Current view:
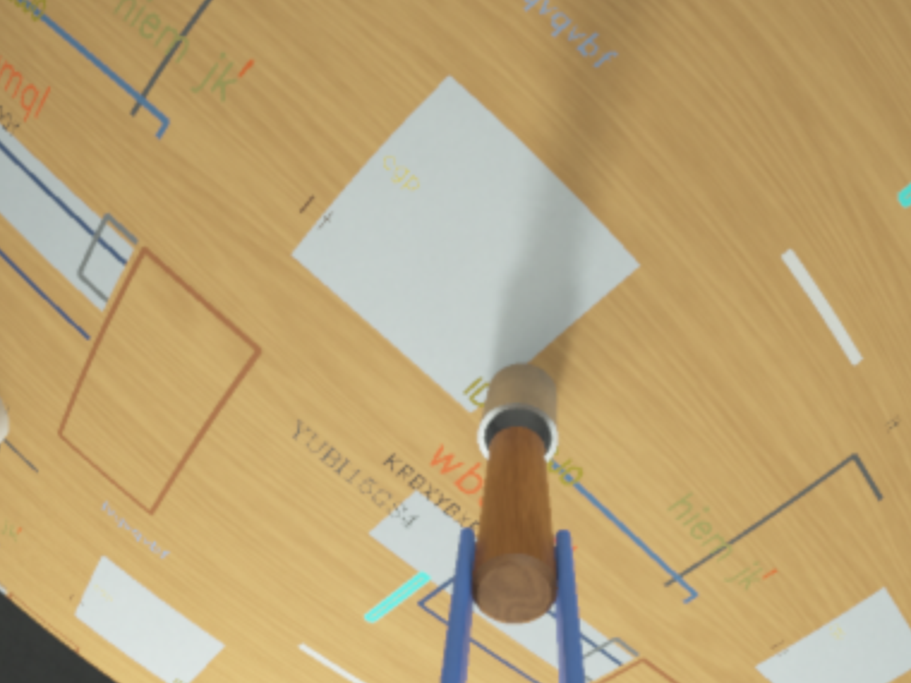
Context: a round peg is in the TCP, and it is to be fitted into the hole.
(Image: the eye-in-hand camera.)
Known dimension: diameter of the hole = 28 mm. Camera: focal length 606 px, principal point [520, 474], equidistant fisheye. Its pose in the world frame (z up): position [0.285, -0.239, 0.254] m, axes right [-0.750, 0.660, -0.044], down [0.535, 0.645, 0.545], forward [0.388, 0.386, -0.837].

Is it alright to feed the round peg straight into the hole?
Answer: No. Swing the round peg's rear end 9° to the far side, pivoting on its tip. Move the round peg 3.1 mm to the near side. Then push it straight in.

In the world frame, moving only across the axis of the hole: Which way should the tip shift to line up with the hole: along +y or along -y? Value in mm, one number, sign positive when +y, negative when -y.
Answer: -2.2

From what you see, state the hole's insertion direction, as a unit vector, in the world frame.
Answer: [0.00, 0.00, -1.00]

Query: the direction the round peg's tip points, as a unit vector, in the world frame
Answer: [0.13, 0.09, -0.99]

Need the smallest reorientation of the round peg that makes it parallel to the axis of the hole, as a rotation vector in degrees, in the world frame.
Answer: [-5, 8, 0]
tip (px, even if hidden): [516, 451]
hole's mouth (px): [517, 438]
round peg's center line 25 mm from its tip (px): [516, 477]
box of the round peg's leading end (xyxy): [493, 429, 540, 472]
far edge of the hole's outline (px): [515, 467]
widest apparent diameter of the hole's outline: 69 px
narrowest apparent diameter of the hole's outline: 59 px
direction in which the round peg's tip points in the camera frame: [0.00, -0.41, 0.91]
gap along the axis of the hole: 5.0 mm
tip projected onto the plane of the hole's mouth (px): [517, 445]
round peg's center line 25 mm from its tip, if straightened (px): [513, 486]
